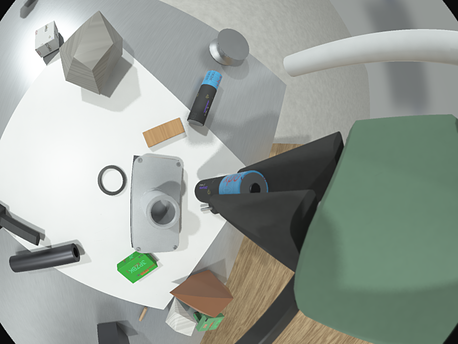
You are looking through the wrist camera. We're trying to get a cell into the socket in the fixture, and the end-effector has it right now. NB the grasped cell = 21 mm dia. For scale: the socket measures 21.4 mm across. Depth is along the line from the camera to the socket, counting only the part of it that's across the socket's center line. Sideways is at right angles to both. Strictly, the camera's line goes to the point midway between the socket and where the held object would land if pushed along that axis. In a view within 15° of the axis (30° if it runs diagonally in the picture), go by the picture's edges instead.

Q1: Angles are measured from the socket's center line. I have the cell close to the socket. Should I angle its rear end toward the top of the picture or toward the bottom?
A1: Bottom
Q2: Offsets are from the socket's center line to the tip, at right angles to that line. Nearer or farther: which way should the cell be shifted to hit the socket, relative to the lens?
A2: Nearer
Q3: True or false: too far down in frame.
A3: False
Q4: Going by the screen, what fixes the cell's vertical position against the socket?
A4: Bring it lower
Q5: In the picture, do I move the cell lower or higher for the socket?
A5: Move it lower in the picture.
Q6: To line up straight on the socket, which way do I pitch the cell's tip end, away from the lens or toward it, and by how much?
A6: Toward the lens, 7°
